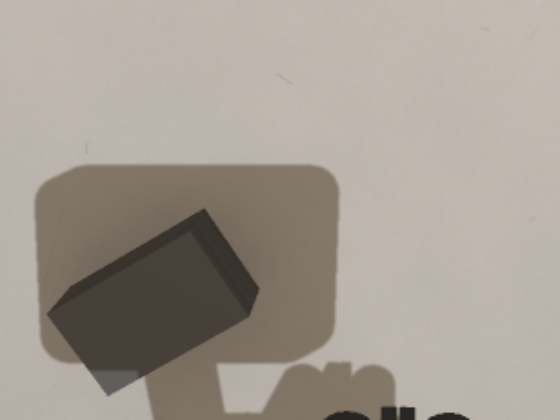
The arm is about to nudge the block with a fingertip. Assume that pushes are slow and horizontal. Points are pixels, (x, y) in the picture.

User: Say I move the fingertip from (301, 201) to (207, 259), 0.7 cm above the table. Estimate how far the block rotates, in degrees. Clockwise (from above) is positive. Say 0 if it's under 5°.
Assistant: 0
